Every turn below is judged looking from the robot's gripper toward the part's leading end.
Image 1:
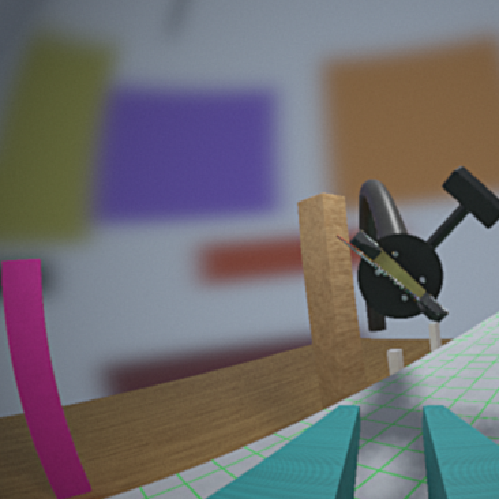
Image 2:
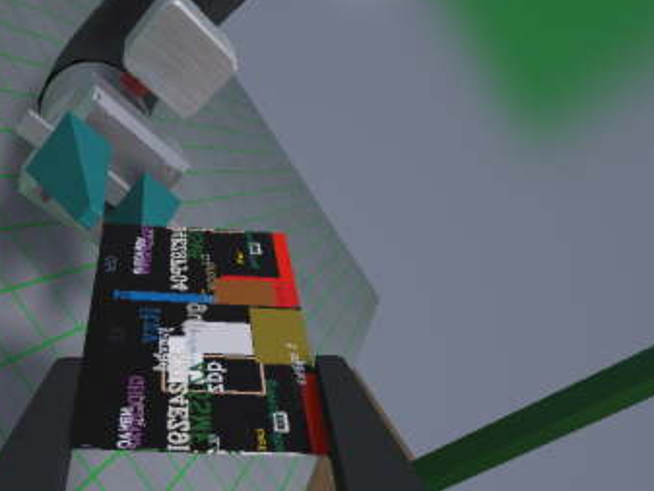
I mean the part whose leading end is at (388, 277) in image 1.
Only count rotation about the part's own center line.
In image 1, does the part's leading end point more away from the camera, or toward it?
toward

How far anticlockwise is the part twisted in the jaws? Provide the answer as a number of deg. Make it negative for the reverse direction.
-4.9
